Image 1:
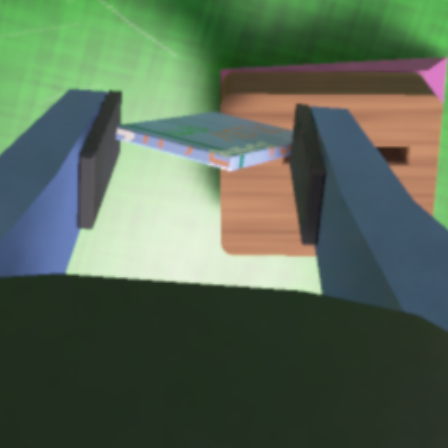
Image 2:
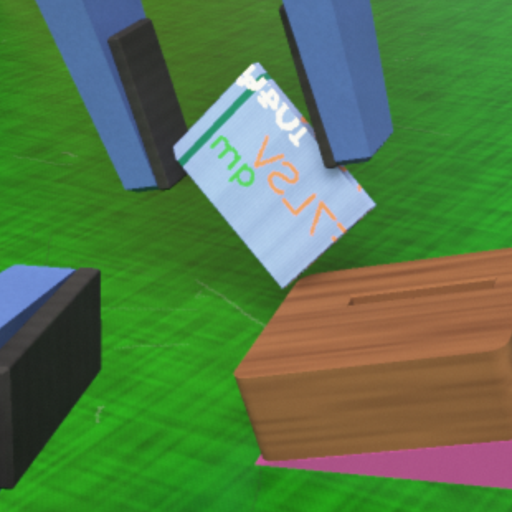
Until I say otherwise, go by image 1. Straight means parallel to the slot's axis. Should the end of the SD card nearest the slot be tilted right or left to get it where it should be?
left

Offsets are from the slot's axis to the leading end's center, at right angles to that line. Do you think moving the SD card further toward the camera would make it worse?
Yes

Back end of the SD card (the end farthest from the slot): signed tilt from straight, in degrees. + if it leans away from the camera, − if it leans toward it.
-22°

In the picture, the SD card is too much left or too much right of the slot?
Too much left

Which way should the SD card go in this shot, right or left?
It should go right.

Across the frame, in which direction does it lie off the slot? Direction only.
left

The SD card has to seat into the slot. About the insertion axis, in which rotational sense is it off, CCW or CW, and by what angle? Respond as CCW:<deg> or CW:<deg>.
CW:4
